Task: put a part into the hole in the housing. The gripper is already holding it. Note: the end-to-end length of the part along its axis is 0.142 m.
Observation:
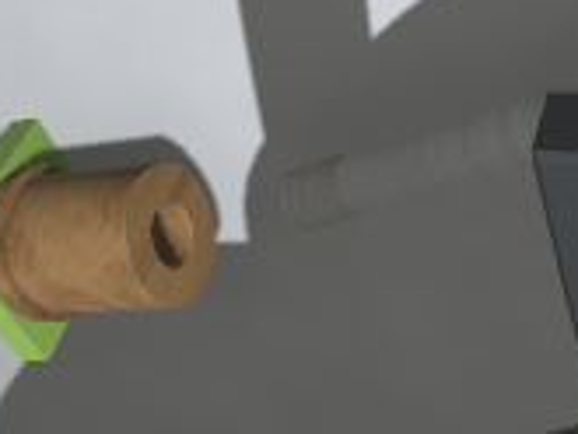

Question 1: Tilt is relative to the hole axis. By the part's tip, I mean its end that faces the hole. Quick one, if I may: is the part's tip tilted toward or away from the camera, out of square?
Away

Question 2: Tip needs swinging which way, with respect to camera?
Toward the camera.

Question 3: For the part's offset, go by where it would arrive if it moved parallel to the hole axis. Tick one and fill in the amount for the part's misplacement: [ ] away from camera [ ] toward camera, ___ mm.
Away from camera, 5 mm

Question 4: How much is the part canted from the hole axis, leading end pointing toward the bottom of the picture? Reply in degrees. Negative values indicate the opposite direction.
8

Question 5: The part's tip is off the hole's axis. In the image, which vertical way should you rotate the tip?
Up

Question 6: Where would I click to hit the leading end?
[294, 202]

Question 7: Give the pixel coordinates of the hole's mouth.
[172, 235]

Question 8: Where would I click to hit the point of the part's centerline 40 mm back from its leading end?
[481, 146]

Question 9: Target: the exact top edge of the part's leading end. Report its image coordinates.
[288, 178]

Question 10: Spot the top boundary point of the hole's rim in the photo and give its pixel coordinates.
[169, 203]

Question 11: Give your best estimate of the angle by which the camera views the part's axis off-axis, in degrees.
50°

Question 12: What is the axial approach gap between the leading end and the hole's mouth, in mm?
24 mm

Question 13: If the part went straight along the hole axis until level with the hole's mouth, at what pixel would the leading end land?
[186, 212]

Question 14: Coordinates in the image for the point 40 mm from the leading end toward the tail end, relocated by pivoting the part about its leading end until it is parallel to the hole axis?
[502, 181]
